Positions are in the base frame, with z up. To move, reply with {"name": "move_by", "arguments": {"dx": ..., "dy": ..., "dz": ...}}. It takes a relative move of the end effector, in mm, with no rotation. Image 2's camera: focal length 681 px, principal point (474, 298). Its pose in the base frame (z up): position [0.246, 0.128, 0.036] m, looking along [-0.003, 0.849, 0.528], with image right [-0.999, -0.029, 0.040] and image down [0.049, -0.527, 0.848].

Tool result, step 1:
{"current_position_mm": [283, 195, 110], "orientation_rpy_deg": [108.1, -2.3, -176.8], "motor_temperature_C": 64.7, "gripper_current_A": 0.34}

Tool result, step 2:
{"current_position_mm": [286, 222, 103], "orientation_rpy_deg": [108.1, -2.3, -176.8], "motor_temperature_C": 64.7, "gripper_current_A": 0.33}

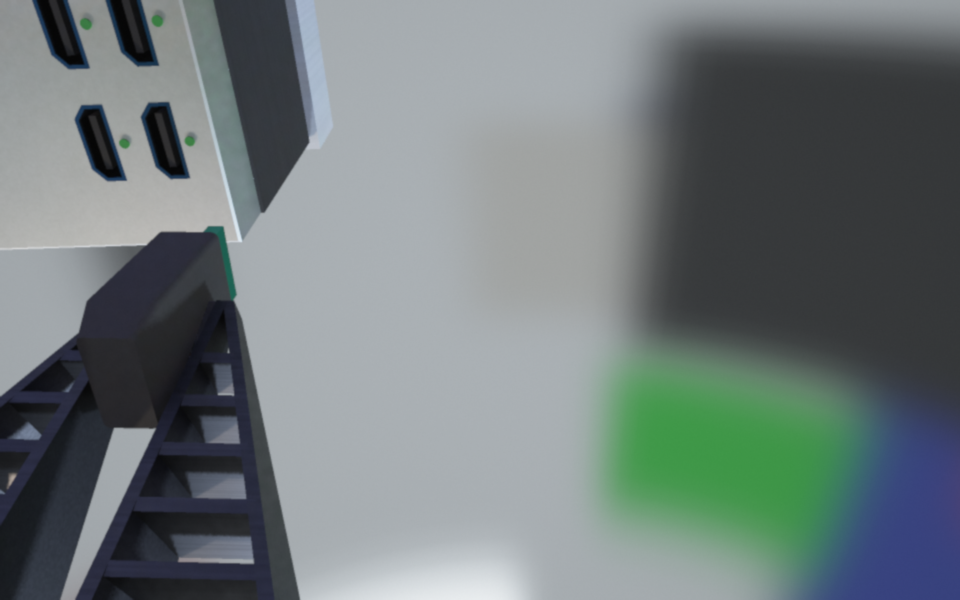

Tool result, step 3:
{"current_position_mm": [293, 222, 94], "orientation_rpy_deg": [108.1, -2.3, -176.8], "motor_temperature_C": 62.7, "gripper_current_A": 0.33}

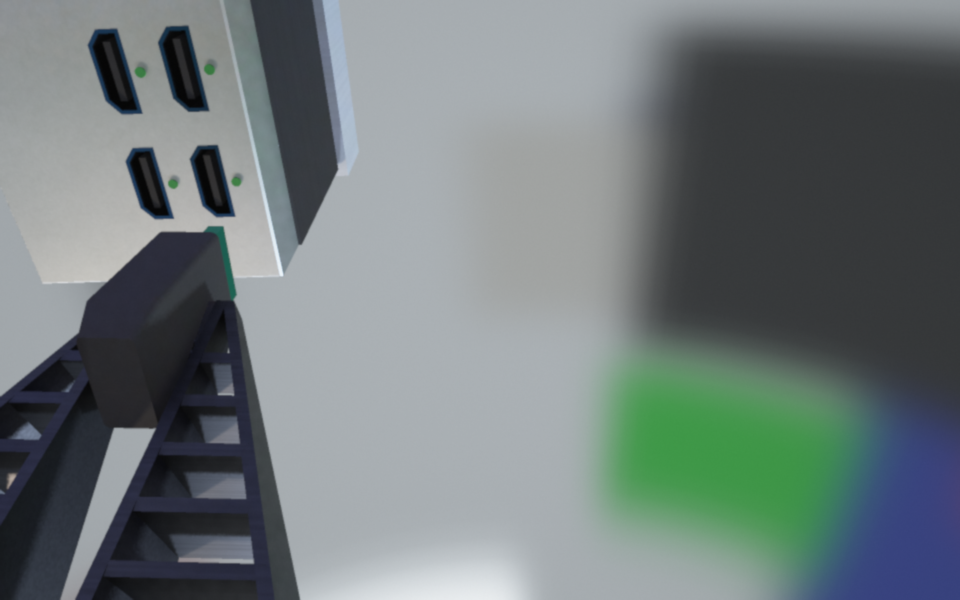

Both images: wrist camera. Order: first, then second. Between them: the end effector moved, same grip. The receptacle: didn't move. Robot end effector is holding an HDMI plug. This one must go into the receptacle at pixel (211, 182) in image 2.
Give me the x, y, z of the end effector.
[293, 222, 94]

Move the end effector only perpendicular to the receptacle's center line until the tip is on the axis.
{"name": "move_by", "arguments": {"dx": 8, "dy": 0, "dz": -5}}

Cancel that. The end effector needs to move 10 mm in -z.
{"name": "move_by", "arguments": {"dx": 0, "dy": 0, "dz": -10}}

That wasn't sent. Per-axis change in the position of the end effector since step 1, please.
[10, 27, -16]
